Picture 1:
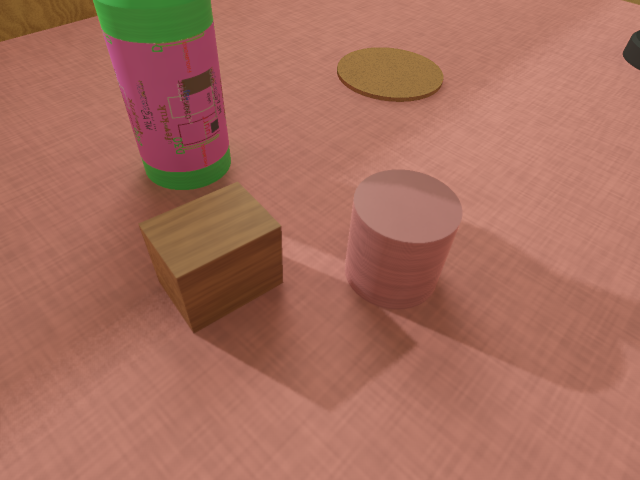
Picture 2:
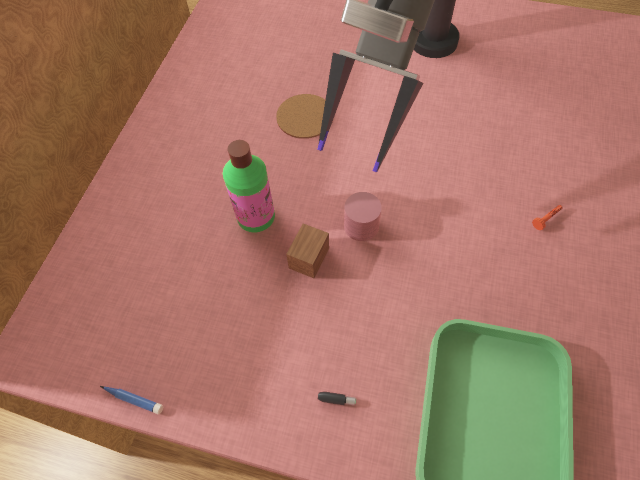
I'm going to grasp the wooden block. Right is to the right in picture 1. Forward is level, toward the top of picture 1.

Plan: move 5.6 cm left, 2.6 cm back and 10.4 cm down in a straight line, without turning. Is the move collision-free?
Yes.
